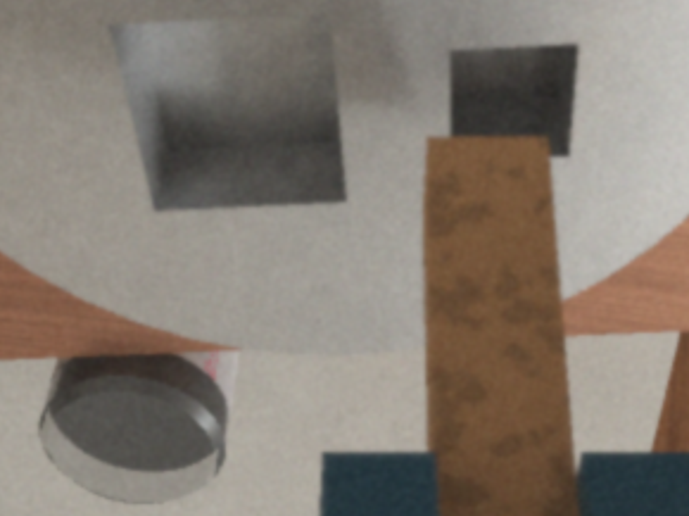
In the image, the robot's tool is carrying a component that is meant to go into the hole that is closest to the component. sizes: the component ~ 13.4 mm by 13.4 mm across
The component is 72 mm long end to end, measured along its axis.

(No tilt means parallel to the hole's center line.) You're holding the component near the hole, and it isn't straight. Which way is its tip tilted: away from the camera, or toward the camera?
toward
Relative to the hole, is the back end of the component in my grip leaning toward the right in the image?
No
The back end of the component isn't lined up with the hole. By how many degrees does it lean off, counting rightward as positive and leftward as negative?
-4°
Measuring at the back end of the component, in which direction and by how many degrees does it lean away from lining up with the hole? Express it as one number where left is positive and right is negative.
+4°
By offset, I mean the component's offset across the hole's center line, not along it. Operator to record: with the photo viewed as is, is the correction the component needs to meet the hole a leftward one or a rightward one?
Rightward
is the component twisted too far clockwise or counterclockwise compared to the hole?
clockwise
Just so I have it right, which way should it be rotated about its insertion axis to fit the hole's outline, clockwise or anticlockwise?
Anticlockwise
